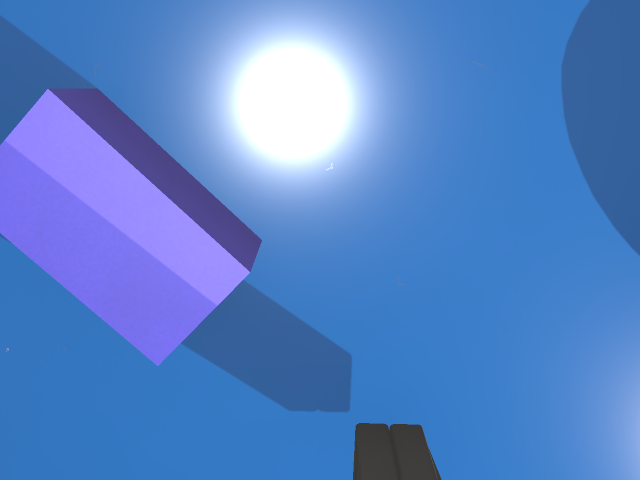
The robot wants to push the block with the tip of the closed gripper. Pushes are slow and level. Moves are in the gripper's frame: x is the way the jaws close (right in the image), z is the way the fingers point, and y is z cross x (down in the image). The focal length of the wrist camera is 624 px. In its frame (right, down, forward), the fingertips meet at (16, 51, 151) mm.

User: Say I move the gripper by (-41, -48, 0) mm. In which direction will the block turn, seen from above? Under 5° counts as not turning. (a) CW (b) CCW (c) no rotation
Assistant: b

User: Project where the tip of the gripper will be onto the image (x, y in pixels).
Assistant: (215, 258)
